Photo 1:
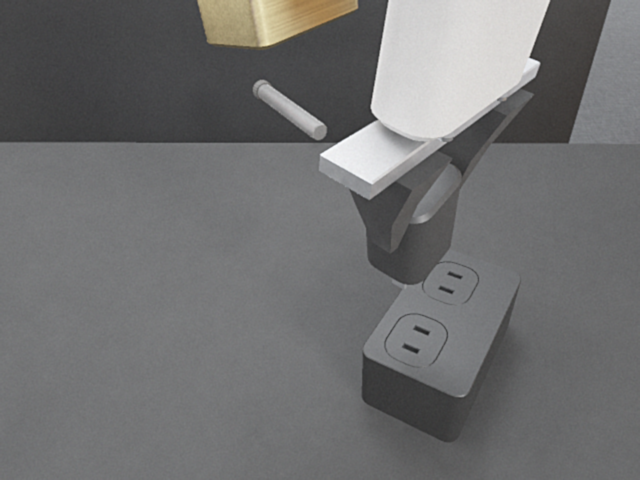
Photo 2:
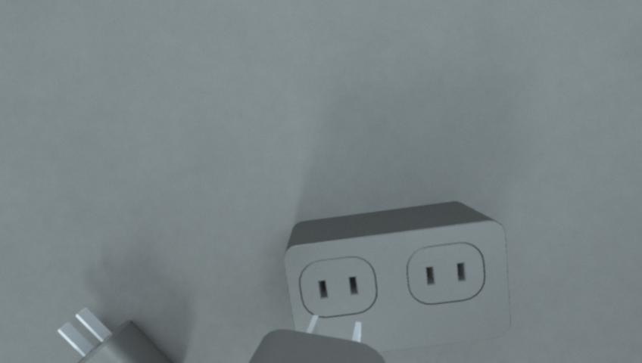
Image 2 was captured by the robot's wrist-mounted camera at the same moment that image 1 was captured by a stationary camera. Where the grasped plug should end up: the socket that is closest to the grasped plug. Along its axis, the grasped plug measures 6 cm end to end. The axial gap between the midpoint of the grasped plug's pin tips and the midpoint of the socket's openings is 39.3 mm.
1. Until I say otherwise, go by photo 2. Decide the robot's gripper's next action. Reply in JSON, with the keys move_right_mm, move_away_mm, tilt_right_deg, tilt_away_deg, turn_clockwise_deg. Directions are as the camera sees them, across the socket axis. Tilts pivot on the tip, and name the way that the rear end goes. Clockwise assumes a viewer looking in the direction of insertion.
{"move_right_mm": 1.5, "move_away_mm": 7.0, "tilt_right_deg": 14, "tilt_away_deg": -5, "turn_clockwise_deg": -9}
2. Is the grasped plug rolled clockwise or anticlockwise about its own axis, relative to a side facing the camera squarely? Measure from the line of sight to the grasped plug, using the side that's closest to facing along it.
Anticlockwise
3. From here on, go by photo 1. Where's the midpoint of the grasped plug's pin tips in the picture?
(407, 275)
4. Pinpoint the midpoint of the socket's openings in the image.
(416, 339)
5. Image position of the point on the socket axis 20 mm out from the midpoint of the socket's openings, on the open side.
(420, 310)
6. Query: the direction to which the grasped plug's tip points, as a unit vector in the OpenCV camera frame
[0.09, 0.59, 0.80]
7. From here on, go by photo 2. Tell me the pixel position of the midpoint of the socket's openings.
(338, 287)
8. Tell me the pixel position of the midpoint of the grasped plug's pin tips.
(337, 326)
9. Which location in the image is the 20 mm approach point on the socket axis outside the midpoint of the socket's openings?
(340, 313)
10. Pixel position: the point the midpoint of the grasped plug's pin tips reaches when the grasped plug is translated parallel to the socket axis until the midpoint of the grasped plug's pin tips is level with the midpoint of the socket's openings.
(333, 271)
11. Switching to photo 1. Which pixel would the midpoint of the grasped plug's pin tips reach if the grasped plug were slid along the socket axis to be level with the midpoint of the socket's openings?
(401, 335)
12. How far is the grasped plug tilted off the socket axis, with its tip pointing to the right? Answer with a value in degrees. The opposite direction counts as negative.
+1
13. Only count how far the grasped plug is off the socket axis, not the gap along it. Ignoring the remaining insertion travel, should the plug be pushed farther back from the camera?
No.
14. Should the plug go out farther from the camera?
No
